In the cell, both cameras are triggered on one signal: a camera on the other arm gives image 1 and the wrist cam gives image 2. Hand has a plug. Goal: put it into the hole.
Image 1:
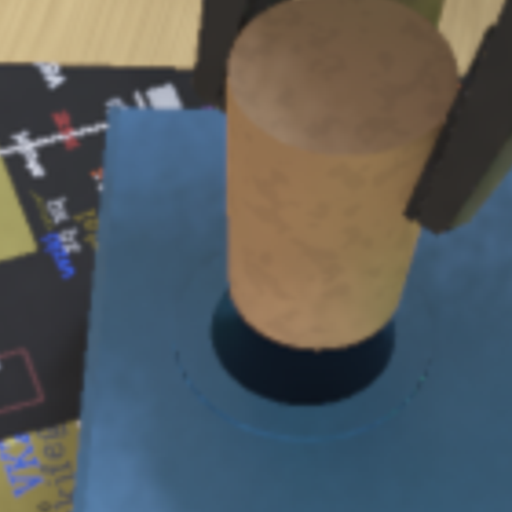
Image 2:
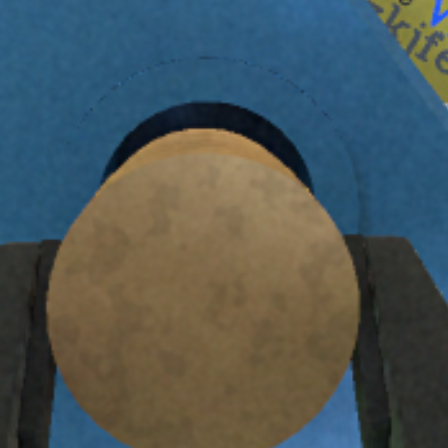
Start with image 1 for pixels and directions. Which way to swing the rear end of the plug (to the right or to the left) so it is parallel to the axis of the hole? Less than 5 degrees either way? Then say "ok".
ok
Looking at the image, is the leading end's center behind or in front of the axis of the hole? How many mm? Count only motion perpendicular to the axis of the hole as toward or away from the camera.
behind, 0.6 mm
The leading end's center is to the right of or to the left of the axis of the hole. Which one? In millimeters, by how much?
right, 0.8 mm
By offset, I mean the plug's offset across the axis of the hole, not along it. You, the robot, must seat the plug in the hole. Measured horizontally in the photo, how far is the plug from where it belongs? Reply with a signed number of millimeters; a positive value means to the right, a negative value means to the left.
+0.8 mm
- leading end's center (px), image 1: (315, 280)
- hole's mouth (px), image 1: (302, 331)
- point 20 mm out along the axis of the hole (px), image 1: (314, 242)
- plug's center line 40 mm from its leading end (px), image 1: (343, 71)
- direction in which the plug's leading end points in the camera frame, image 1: [0.04, 0.49, 0.87]
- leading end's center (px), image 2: (202, 232)
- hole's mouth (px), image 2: (206, 210)
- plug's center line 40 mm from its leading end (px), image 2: (203, 308)
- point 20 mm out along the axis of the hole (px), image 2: (205, 237)
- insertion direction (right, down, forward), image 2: [-0.03, 0.00, 1.00]
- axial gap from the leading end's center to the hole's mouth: 11.2 mm
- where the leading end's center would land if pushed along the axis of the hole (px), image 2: (203, 218)
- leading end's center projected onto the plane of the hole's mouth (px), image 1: (308, 329)
